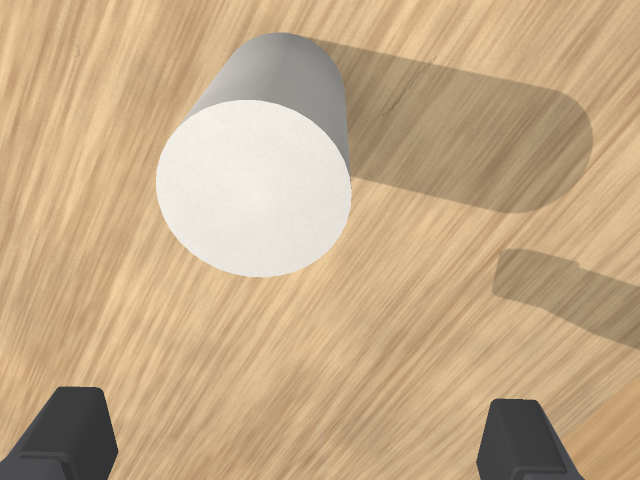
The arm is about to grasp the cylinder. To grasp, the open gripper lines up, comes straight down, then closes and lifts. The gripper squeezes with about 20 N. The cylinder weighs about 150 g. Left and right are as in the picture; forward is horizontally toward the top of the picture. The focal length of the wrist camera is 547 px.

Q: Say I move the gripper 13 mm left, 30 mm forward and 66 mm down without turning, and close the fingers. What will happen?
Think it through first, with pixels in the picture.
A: Open fingertips: (126, 185) and (404, 192)
Their height above the table: 56 mm
Way in: clear.
The fingers overlap it by 30 mm from their tips.
Width at the pads: 48 mm
Once gripped, the pads press on it about 5° from head-on.
Weight: about 150 g
Center of mass: (270, 137), 13 mm horizontally from the middle of where it's gripped
The pads can hold that.
Answer: It's held firmly, and lifts cleanly.

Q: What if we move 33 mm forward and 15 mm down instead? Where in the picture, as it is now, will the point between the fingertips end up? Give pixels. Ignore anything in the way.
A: (297, 270)

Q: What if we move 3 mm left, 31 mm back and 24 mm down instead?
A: (293, 432)

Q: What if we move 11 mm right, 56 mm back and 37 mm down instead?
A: (338, 453)

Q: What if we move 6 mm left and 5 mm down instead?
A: (273, 411)

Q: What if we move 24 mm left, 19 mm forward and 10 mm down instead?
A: (196, 334)

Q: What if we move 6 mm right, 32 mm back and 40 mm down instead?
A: (323, 397)

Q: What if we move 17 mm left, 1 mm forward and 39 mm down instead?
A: (246, 316)
